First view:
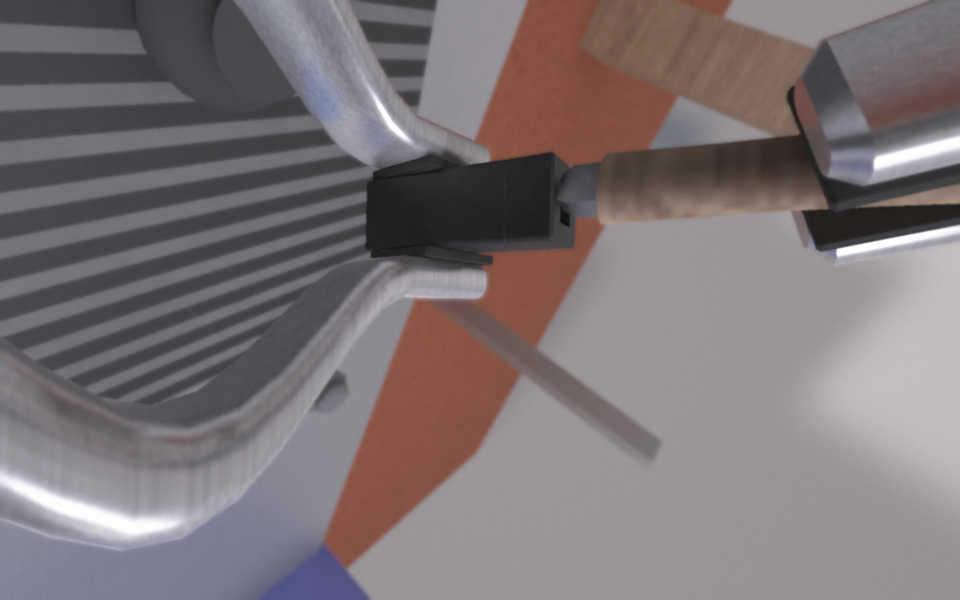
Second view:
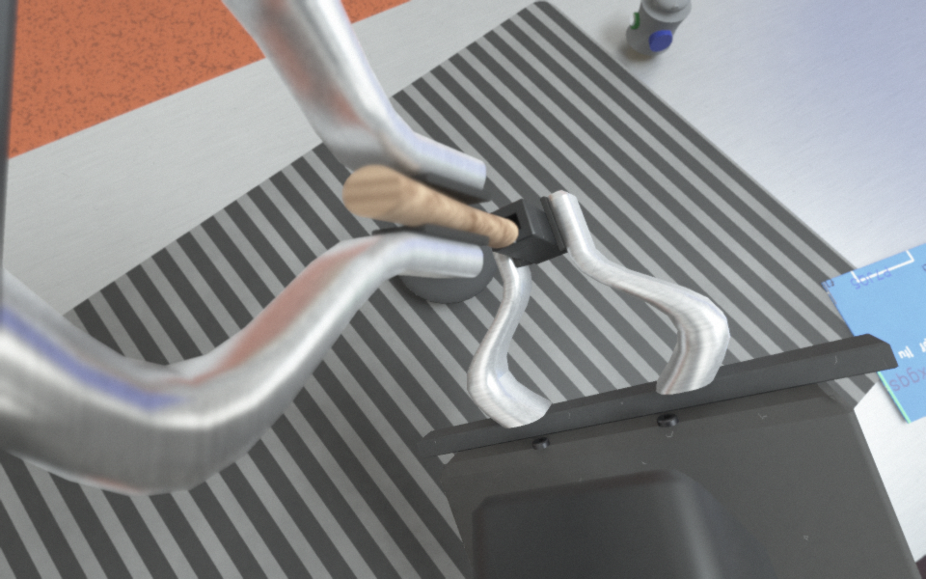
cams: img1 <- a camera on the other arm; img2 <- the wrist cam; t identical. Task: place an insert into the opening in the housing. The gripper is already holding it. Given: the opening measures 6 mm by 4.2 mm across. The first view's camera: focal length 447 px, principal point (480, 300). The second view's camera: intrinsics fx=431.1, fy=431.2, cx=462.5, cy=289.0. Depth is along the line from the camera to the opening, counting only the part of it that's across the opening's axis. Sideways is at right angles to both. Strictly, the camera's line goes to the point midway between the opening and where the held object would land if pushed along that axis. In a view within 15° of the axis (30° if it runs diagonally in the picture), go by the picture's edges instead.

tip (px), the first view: (563, 192)
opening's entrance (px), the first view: (565, 202)
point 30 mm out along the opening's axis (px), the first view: (842, 175)
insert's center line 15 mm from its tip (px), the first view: (686, 181)
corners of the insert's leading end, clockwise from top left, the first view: (562, 174), (569, 185), (563, 210), (556, 200)
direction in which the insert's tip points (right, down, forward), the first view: [-0.84, -0.05, 0.55]
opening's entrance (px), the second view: (507, 225)
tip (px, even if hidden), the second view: (506, 235)
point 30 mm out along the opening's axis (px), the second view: (442, 196)
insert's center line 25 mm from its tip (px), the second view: (462, 221)
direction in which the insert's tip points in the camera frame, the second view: [0.43, 0.00, 0.90]
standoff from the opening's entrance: 1 mm
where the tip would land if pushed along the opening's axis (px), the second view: (507, 236)
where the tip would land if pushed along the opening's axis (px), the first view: (559, 193)
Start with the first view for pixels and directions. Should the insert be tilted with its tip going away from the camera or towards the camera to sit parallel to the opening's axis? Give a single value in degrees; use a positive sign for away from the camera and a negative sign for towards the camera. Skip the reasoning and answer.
-4
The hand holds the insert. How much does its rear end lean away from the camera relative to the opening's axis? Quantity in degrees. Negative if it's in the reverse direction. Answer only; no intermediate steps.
-4
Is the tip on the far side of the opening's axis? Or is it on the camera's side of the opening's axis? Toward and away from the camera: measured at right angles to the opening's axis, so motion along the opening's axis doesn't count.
camera's side
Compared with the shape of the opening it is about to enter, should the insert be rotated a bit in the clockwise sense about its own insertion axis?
No
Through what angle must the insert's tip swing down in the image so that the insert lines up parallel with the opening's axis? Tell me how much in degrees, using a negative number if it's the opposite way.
1
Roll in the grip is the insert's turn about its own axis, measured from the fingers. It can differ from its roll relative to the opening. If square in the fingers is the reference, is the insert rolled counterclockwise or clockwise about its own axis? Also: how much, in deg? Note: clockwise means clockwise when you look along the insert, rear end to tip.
0 degrees
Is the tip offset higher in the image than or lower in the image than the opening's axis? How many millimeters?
higher, 1 mm
